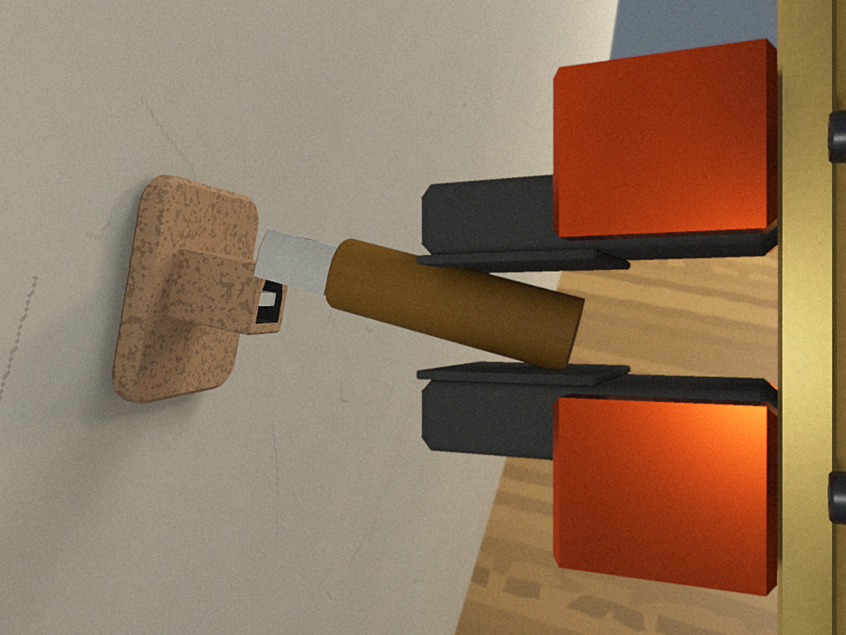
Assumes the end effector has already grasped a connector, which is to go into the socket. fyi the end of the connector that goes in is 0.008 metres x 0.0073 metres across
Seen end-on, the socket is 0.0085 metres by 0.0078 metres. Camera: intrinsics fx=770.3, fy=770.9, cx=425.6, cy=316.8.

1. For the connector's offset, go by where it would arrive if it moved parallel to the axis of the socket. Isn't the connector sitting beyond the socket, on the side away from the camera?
No

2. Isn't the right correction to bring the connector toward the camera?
No

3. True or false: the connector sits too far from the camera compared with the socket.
False

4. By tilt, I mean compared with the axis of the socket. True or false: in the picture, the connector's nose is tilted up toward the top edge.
True

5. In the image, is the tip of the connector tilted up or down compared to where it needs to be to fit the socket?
up

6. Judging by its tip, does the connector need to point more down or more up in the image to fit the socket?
down

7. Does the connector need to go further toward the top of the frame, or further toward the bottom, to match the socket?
Further toward the bottom

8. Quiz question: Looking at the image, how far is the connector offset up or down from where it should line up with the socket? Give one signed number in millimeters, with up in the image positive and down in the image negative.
+7.3 mm
